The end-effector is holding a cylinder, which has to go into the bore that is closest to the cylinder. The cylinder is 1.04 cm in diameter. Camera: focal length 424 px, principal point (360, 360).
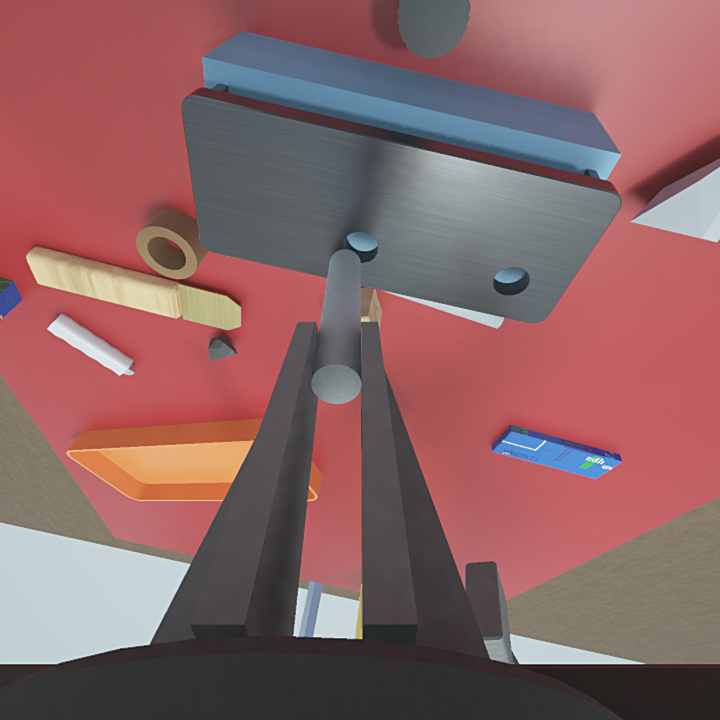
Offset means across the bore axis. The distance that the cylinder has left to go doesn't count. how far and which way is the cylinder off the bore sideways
3.4 mm left

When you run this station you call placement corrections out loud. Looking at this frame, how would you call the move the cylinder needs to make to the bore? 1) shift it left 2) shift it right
2

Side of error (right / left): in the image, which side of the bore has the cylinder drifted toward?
Left

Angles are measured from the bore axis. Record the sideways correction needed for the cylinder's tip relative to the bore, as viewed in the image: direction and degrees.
Right, 5°

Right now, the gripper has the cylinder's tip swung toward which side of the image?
Left

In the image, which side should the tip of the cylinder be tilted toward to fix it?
Right

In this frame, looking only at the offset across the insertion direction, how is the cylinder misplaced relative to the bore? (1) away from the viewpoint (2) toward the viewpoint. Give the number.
1

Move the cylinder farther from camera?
No

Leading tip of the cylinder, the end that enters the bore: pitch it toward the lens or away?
Toward the lens

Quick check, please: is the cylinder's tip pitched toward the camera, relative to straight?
No
